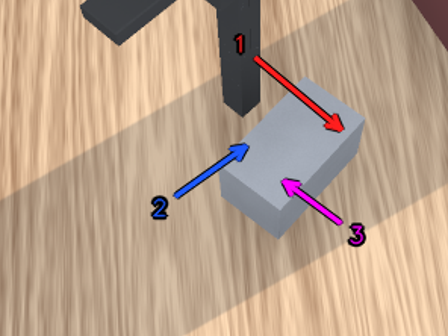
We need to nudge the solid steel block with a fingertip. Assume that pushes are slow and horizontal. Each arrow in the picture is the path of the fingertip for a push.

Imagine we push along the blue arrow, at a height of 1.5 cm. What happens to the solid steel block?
It slides along with almost no turn.
